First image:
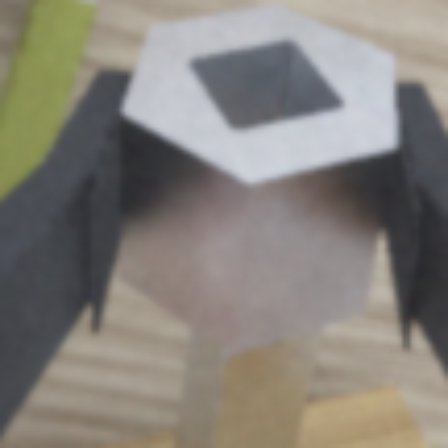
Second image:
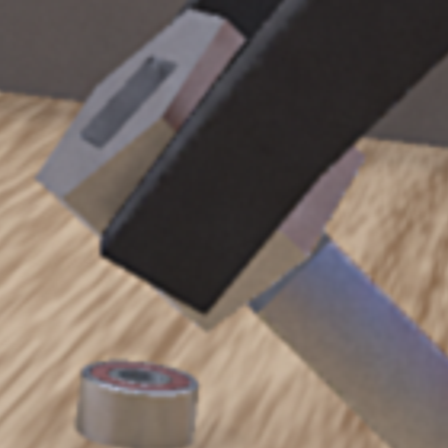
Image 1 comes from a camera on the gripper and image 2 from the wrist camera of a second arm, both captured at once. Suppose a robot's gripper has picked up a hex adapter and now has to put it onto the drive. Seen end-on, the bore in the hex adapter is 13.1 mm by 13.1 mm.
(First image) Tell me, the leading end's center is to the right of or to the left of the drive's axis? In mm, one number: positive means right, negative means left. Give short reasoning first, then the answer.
Leading end at (248,247), drive at (263,265)
Gap along the axis ≈ 4.9 mm
Pushed straight on, it lands at (243,277)
Its miss has a component of 18.1 px left
Scale that way ≈ 8.45 px/mm
Offset = 18.1 / 8.45 = 2.1 mm
=> -2.1

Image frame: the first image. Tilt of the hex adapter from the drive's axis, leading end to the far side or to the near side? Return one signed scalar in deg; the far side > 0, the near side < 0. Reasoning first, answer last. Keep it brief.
If it were straight, the hex adapter would be seen about 45° from end-on
It's seen about 46° from end-on
Its back end leans 46 - 45 = 1° to the far side, so its leading end points to the near side
=> -1

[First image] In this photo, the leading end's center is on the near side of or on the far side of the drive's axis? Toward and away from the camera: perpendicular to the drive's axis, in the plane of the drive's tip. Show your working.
The first image: leading end at (248,247), drive at (263,265)
The second image: leading end at (267,234), drive at (282,265)
Let g be the gap along the axis, d the offset away from the first image's camera, and s the offset to the right in the first image
s ≈ -2.1 mm
In the first image it looks 1.6 mm out along the axis: 0.7 g + 0.72 d + 0.01 s = 1.6
In the second image it looks -1.3 mm across the axis (down is positive): 0.9 d - 0.44 s = -1.3
Solving: g = 4.9 mm, d = -2.5 mm
=> near side

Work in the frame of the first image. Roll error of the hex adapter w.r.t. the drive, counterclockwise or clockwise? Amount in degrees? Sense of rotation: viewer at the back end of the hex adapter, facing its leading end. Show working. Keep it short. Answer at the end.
Across its leading end, its midline runs from (126,279) to (359,217)
Matched to the drive, that would run from (123,270) to (364,225)
So it's rolled about 5° counterclockwise
=> counterclockwise, 5 degrees

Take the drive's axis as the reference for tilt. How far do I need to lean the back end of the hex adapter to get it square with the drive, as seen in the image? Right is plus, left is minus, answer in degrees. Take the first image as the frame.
2°

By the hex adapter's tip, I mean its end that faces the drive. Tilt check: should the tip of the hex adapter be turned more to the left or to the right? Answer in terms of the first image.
left
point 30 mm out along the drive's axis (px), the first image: (297,62)
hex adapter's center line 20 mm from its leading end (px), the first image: (262,109)
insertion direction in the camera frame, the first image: [-0.10, 0.86, 0.50]
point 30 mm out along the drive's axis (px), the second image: (108,91)
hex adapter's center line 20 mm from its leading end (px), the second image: (148,121)
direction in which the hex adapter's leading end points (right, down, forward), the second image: [0.72, 0.67, 0.20]
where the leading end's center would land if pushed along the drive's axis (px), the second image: (296,263)
